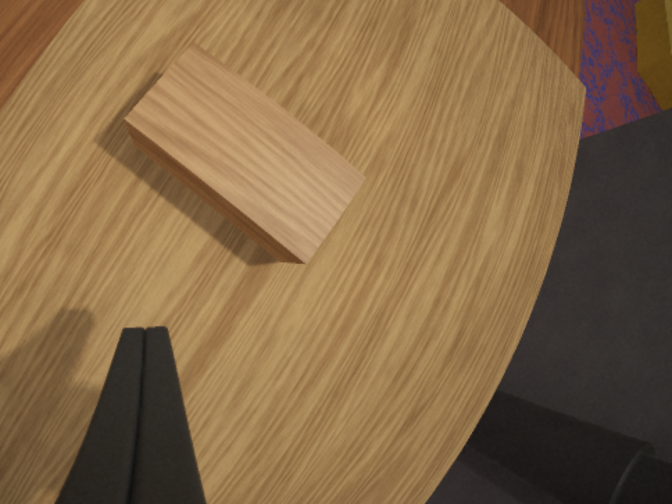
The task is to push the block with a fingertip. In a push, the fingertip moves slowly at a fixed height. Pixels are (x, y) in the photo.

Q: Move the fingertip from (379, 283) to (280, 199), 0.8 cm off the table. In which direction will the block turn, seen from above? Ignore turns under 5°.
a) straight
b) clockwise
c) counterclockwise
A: a
